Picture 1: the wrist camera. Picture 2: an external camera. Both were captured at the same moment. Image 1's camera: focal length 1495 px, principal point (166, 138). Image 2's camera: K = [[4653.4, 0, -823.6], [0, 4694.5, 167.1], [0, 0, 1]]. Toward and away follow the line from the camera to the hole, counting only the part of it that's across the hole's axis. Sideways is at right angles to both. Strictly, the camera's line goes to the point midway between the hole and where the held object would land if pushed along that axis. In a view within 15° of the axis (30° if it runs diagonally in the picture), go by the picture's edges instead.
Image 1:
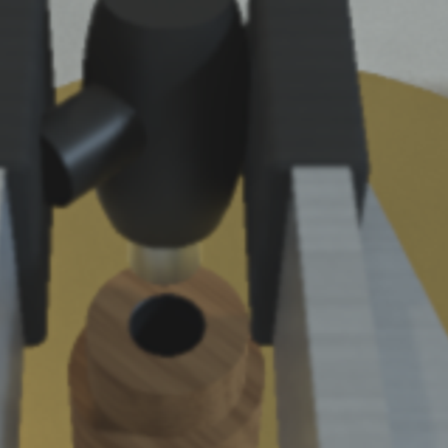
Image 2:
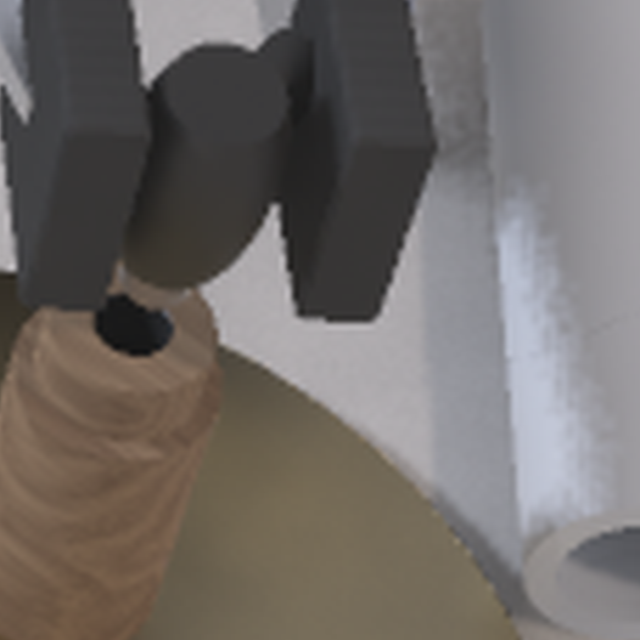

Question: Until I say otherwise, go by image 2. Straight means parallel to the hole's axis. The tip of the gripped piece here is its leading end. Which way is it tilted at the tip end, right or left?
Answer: left
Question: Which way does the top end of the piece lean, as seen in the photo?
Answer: Right
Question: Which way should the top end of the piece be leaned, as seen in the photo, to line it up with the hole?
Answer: Left
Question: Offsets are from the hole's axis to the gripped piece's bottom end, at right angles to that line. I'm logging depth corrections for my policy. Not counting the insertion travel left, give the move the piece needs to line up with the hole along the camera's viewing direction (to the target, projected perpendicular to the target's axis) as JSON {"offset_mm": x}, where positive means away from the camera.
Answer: {"offset_mm": 1}
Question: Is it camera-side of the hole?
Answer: Yes.
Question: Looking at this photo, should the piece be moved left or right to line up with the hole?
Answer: It should be moved left.
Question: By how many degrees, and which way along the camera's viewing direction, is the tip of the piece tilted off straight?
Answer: 6.7° away from the camera
